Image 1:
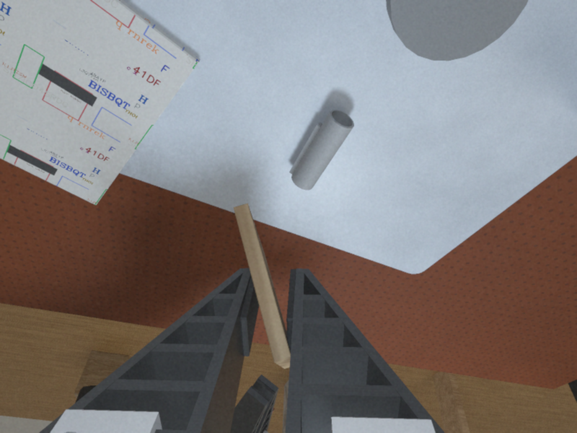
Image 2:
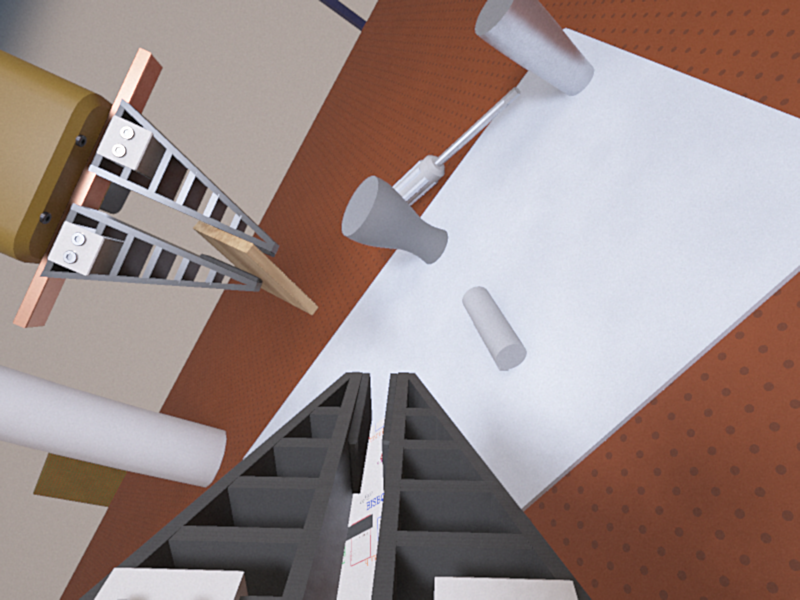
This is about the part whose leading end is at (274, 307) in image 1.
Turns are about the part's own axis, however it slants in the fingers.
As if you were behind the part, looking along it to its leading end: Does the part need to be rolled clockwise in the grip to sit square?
Yes
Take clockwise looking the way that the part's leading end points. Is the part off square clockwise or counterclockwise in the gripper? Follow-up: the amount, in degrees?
Counterclockwise, 18 degrees
